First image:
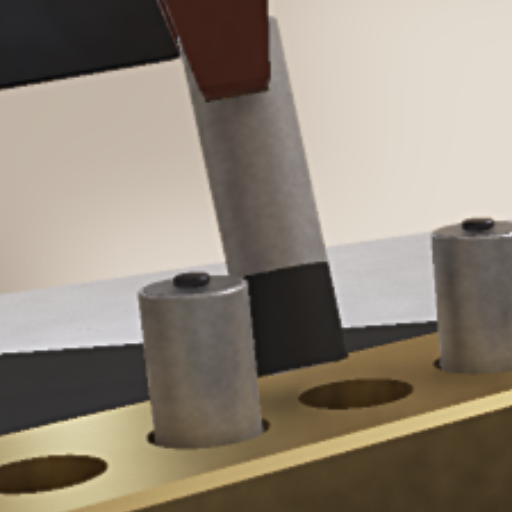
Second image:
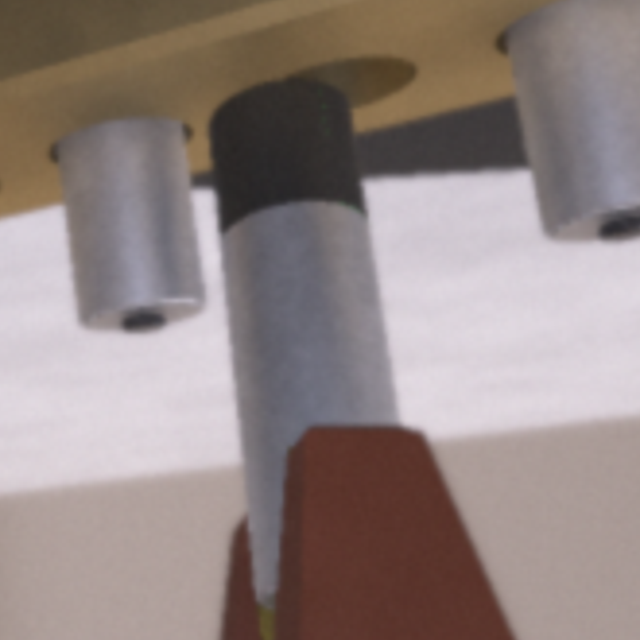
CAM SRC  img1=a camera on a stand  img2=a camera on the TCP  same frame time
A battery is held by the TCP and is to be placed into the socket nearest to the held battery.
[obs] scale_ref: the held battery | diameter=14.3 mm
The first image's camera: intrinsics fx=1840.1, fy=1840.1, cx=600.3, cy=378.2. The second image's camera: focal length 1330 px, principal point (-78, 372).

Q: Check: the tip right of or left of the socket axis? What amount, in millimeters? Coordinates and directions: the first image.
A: left, 7.6 mm
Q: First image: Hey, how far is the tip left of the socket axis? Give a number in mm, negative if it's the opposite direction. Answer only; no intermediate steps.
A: 7.6
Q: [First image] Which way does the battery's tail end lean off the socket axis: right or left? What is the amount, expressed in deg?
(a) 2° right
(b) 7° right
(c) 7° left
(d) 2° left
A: c
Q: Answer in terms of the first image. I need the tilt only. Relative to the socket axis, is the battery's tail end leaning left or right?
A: left
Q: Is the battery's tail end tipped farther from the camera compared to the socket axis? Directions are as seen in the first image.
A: yes
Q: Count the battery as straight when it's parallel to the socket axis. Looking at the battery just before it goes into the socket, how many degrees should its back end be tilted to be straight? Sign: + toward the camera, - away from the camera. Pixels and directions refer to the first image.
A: +14°
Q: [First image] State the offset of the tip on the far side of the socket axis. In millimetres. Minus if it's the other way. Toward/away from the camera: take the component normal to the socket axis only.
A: 2.5
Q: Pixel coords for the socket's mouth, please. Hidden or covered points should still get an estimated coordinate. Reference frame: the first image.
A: (356, 393)
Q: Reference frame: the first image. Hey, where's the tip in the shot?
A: (300, 369)
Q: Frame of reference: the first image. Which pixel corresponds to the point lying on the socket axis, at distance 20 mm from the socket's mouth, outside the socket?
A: (343, 256)
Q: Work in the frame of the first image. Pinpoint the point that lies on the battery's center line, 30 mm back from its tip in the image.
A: (256, 164)
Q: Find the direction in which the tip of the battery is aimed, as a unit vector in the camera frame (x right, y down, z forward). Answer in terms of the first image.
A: [0.20, 0.98, 0.04]
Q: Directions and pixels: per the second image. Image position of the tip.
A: (278, 117)
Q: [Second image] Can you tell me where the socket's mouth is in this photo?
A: (334, 88)
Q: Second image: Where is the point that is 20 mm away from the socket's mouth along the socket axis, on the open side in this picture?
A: (365, 272)
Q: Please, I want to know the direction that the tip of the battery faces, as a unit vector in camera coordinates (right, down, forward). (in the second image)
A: [0.00, -0.91, 0.41]
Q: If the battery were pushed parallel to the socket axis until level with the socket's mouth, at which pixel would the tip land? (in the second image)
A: (272, 84)
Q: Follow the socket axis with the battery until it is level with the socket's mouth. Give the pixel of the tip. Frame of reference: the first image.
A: (302, 394)
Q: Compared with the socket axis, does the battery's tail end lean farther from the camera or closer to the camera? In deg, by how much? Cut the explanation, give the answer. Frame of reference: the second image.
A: closer, 15°
